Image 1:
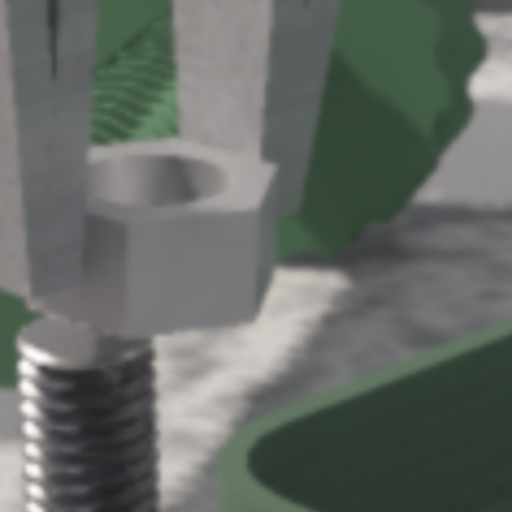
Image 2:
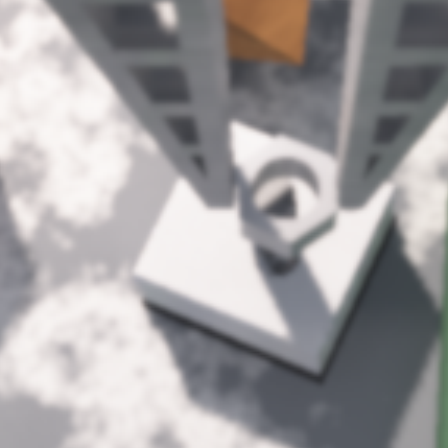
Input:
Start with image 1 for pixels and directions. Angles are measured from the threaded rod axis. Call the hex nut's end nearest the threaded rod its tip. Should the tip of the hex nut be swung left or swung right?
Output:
It should be swung right.
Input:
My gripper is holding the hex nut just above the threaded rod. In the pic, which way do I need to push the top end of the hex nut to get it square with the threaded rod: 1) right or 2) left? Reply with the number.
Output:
2
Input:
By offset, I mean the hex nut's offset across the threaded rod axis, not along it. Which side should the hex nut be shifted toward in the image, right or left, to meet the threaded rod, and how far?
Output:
Left, 4.7 mm
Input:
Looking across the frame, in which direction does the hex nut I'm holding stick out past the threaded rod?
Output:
To the right.
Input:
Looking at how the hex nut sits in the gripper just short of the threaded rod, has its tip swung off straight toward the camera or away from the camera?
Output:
Its tip has swung 1.9° toward the camera.
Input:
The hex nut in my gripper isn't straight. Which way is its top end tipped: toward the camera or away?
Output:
Away from the camera.
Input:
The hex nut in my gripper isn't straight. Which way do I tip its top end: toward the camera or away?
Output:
Toward the camera.
